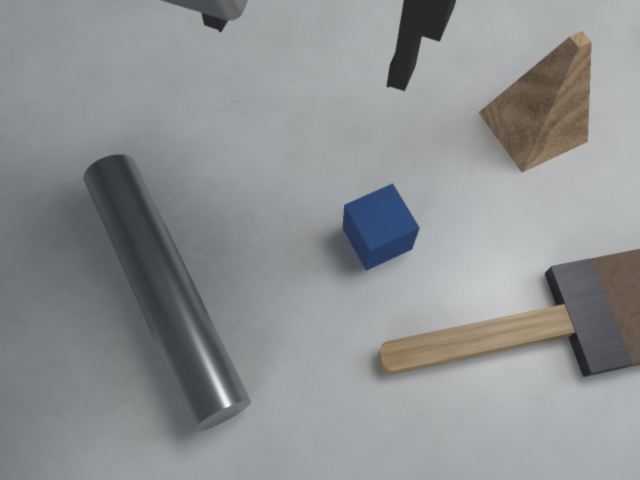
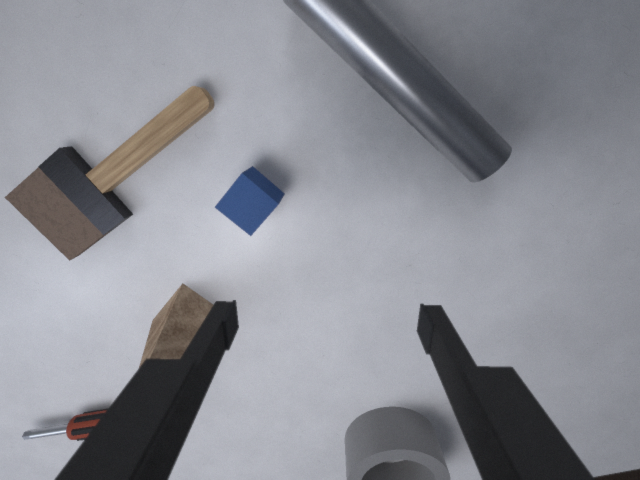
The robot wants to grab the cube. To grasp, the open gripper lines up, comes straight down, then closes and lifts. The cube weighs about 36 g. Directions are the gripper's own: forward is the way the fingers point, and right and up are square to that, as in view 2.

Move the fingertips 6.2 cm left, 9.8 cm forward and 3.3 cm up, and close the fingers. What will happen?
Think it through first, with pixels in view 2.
Open fingertips: (188, 202) and (307, 203)
Their height above the table: 2.6 cm
Way in: clear.
The fingers overlap it by 0.8 cm from their tips.
Width at the pads: 4.7 cm
Once gripped, the pads press on it head-on.
Weight: about 36 g
Center of mass: (251, 200), 0.0 cm horizontally from the middle of where it's gripped
The pads can hold that.
Answer: It's held firmly, and lifts cleanly.

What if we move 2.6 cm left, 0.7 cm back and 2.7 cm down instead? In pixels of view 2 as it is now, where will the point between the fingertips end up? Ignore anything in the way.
(275, 367)

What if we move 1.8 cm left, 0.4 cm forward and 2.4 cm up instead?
(290, 269)
